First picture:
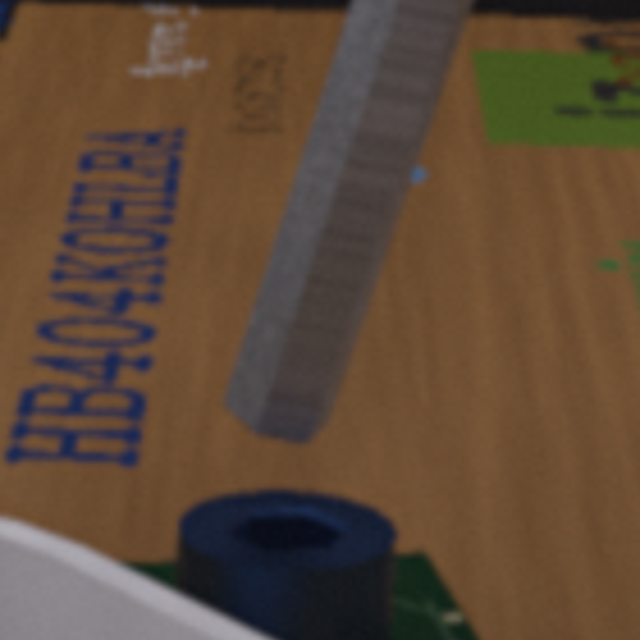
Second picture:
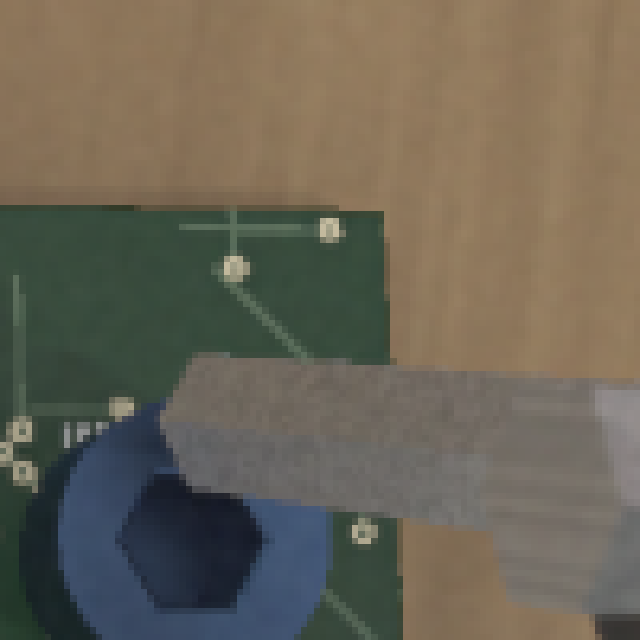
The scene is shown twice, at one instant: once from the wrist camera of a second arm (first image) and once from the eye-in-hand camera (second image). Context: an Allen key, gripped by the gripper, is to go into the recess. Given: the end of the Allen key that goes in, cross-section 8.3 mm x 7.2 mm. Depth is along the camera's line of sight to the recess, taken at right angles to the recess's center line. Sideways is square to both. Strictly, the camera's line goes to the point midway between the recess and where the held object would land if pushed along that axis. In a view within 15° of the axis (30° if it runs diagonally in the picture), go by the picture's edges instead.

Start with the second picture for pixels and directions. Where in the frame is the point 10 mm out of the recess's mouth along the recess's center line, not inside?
(245, 519)

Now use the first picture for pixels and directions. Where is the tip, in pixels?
(273, 418)

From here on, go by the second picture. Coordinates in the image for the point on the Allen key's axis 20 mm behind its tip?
(414, 441)

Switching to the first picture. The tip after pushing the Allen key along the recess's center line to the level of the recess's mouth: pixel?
(270, 500)

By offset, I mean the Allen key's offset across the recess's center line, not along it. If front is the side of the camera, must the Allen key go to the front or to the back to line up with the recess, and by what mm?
To the front, 5.6 mm.

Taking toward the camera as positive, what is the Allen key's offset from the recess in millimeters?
-5.6 mm

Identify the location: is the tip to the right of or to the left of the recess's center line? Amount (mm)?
1.3 mm left

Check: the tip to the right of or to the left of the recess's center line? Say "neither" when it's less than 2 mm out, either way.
neither

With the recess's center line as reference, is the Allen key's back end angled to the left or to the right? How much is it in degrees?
14° right

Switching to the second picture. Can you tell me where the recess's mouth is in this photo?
(196, 538)

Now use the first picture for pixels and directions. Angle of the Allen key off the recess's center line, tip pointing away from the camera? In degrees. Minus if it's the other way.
8

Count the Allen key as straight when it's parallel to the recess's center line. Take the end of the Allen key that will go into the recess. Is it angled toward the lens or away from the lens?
Away from the lens

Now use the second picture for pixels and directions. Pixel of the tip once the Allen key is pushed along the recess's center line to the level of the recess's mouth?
(190, 437)

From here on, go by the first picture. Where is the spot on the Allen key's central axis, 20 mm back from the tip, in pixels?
(353, 180)

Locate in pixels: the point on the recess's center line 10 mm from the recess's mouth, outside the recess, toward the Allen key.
(292, 400)

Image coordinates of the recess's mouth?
(287, 528)

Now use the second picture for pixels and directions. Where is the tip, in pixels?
(221, 422)
